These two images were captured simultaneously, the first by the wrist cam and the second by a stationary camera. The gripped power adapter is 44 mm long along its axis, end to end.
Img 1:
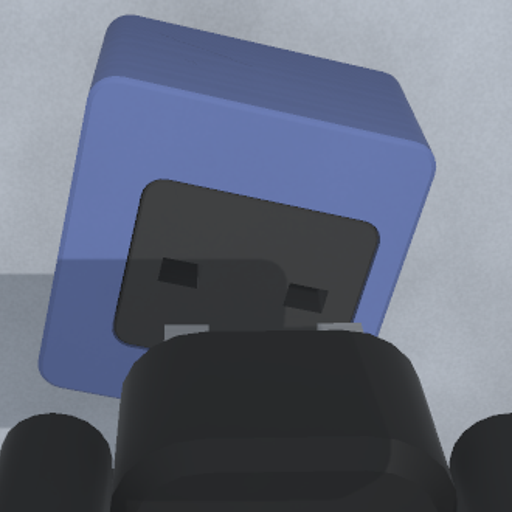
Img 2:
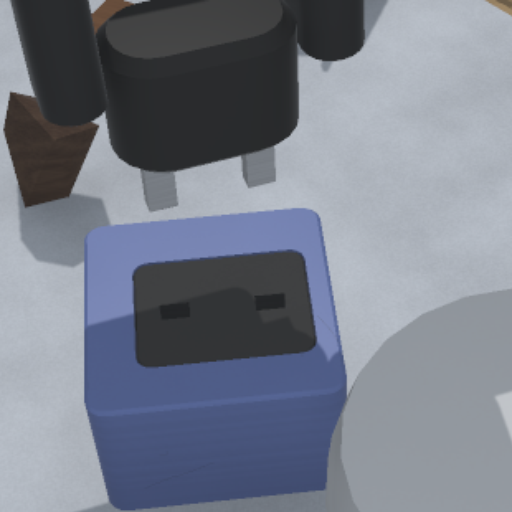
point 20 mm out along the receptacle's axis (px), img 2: x=215, y=243
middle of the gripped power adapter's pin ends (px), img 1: x=262, y=334
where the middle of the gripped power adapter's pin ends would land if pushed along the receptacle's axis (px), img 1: x=255, y=247
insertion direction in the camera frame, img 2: [0.02, 0.63, 0.78]
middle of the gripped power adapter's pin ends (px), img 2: x=211, y=192
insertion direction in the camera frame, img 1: [-0.01, -0.48, 0.88]
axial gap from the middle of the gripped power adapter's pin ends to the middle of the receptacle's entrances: 28.0 mm
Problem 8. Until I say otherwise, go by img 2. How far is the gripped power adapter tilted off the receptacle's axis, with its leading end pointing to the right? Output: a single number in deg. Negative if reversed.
-1
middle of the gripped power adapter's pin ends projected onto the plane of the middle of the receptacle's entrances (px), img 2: x=221, y=282
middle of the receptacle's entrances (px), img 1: x=243, y=285
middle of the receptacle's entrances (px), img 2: x=222, y=306
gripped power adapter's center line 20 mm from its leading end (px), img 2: x=204, y=118
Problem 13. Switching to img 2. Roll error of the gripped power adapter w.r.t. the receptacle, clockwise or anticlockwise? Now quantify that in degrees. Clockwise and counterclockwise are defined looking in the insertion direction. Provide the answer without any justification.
13 degrees anticlockwise
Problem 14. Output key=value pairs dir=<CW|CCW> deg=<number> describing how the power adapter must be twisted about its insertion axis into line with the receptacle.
dir=CW deg=13
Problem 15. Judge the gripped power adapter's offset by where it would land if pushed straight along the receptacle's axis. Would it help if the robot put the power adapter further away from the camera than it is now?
No
